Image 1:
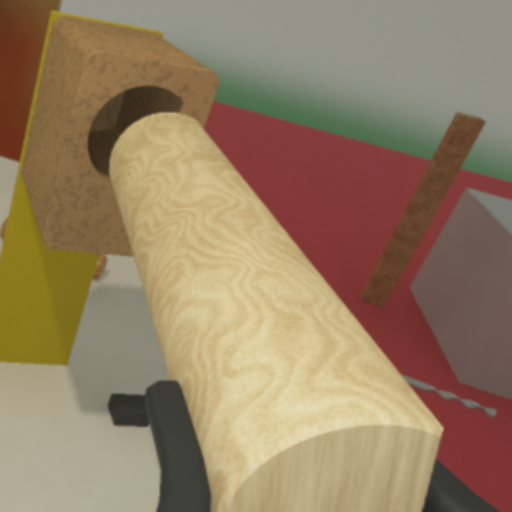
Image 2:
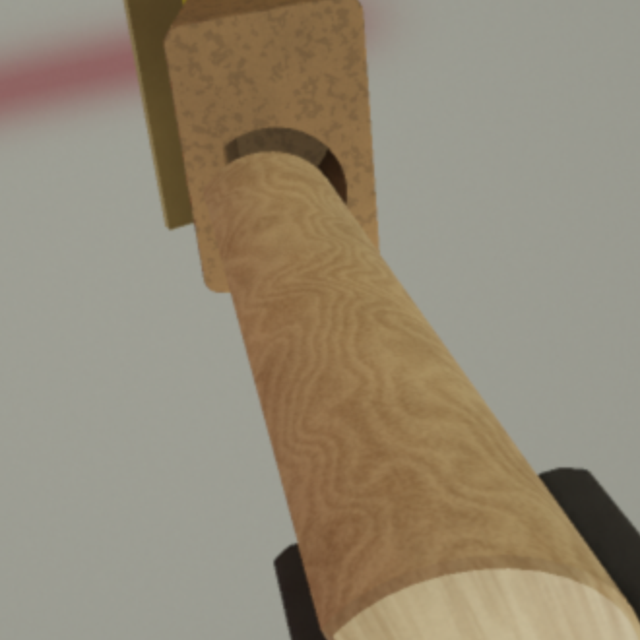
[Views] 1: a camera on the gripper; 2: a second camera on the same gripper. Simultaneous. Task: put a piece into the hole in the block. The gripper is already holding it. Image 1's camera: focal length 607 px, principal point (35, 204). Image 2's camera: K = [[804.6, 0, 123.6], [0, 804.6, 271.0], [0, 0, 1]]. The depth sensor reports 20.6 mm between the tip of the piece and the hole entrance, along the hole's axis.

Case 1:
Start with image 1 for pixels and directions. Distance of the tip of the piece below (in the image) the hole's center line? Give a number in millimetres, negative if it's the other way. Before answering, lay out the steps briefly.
Tip at (163, 163), hole at (140, 138)
Gap along the axis ≈ 20.6 mm
Pushed straight in, it lands at (145, 142)
Its miss has a component of 4.6 px down in the image
Scale that way ≈ 2.39 px/mm
Offset = 4.6 / 2.39 = 1.9 mm
Final answer: 1.9
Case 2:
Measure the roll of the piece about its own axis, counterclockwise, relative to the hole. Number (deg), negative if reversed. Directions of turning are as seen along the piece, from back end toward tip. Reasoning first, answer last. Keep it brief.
Across its tip, its midline runs from (123, 167) to (203, 160)
Matched to the hole, that would run from (124, 156) to (201, 171)
So it's rolled about 17° counterclockwise
Final answer: 17
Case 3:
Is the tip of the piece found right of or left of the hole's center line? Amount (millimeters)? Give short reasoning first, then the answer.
Tip at (163, 163), hole at (140, 138)
Gap along the axis ≈ 20.6 mm
Pushed straight in, it lands at (145, 142)
Its miss has a component of 5.2 px right
Scale that way ≈ 2.46 px/mm
Offset = 5.2 / 2.46 = 2.1 mm
Final answer: Right, 2.1 mm
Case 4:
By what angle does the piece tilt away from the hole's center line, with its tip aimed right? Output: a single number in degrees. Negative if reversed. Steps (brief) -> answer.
Tip at (163, 163)
50 mm back along its center line: (196, 227)
If it were straight, that would be at (220, 232)
The difference has a component of 24.7 px left
At about 3.28 px/mm, that's 24.7 / 3.28 = 7.5 mm
Its back end leans asin(7.5 / 50) = 9° that way, so its tip points right
Final answer: 9
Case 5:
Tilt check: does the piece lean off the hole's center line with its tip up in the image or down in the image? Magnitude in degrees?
Down, 2 degrees
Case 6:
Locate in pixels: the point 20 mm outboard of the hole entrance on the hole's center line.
(157, 158)
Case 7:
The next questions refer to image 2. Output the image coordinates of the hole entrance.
(273, 196)
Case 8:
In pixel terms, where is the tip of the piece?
(264, 219)
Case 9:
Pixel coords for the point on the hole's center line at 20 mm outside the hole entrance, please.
(274, 222)
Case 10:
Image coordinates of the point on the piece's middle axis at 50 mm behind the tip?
(301, 304)
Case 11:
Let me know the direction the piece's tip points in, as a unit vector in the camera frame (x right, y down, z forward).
[0.00, -0.43, 0.90]
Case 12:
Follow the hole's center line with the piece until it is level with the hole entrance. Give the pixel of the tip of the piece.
(264, 193)
